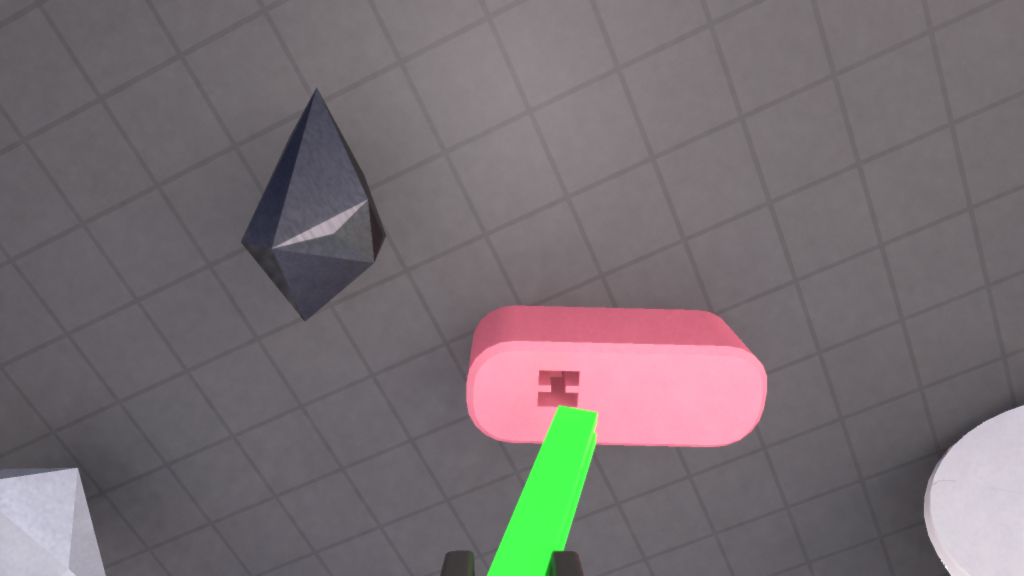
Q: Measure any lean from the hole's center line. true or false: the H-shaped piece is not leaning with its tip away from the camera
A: true

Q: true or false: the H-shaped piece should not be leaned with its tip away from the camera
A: false

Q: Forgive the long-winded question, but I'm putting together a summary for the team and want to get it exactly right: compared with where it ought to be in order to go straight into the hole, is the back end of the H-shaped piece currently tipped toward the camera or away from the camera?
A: Away

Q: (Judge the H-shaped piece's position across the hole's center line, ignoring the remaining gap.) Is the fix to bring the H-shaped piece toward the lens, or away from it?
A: Toward the lens, 3.4 mm.

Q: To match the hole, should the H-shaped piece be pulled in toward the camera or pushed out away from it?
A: Pulled in

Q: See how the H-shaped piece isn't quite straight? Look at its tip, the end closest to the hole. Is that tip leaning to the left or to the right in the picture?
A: Right

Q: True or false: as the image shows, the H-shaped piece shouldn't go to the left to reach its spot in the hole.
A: False

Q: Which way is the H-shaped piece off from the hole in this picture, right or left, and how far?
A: Right, 2.6 mm

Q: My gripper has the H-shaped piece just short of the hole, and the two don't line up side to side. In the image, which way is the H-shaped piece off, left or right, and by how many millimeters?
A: Right, 2.6 mm
